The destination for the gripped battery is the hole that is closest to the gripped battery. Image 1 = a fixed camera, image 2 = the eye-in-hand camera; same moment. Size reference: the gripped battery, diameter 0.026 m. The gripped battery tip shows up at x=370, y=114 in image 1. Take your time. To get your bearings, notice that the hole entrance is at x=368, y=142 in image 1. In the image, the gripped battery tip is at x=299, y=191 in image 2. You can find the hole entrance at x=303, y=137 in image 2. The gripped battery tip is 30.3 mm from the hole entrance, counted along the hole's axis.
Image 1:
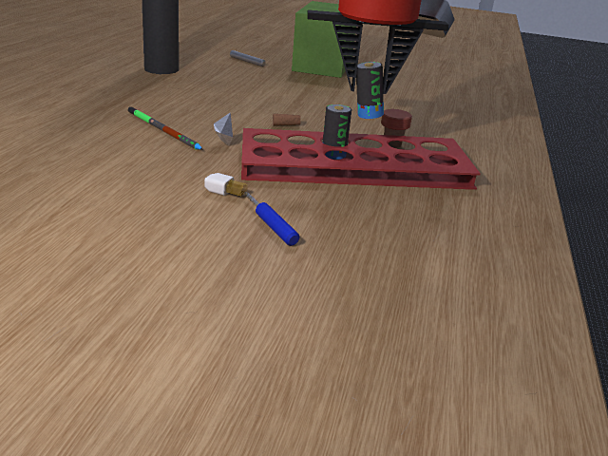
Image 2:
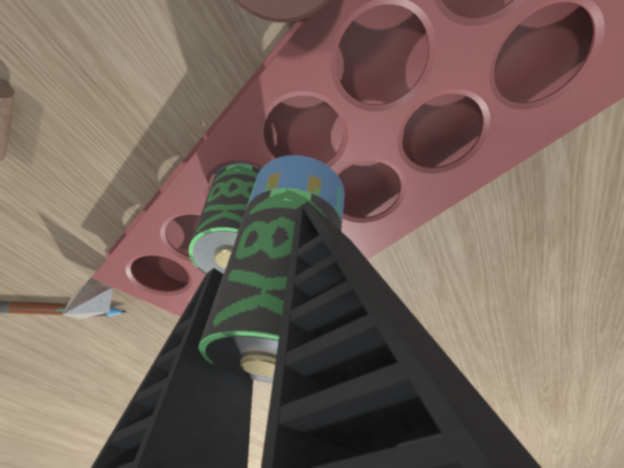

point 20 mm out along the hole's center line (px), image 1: x=371, y=124
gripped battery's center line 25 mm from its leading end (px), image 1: x=369, y=90
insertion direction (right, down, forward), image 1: [-0.08, 0.87, 0.48]
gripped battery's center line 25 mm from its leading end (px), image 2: x=285, y=260
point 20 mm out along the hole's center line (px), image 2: x=303, y=167
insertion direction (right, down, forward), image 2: [-0.01, -0.68, 0.74]
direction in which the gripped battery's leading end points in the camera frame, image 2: [0.11, -0.75, 0.65]
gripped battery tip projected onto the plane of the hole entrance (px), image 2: x=301, y=142
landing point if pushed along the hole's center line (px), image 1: x=366, y=142
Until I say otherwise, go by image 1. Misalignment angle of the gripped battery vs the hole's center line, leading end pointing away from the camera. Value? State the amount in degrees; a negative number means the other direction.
1
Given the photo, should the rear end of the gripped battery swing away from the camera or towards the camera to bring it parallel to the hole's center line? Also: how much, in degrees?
1° away
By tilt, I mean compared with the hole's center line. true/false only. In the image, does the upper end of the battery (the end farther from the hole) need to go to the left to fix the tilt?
false
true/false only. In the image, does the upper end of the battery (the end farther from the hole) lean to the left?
true
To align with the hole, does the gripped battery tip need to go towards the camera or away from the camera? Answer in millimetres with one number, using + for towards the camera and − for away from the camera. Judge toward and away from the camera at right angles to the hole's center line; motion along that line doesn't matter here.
-1
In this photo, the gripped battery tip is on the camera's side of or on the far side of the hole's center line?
camera's side
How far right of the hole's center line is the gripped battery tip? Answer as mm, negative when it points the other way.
-2
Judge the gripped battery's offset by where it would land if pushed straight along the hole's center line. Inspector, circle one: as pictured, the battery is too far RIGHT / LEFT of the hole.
Left
